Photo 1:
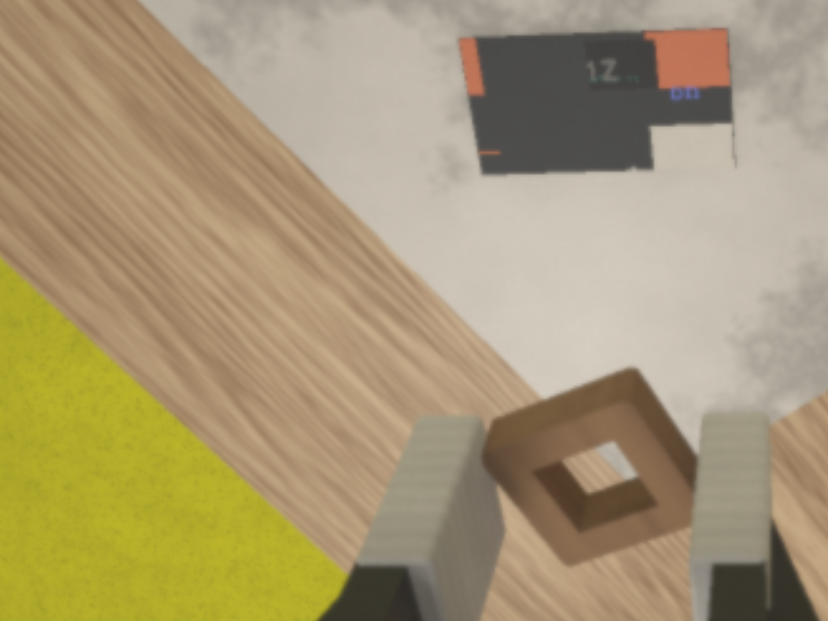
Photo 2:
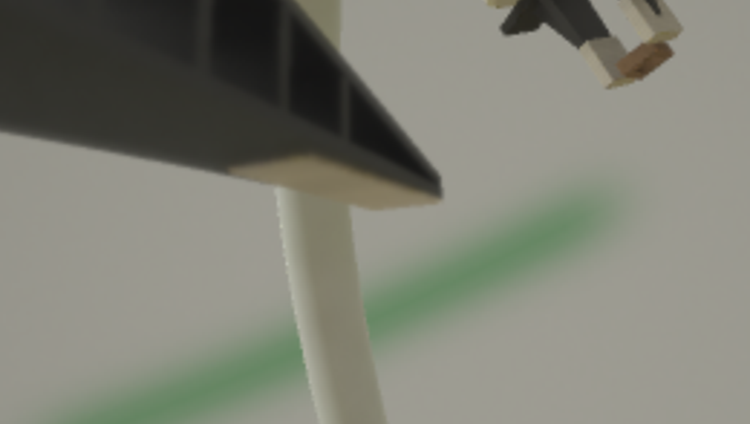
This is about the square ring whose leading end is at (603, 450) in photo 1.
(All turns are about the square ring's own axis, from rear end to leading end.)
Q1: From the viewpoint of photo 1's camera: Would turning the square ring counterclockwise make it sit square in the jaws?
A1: no
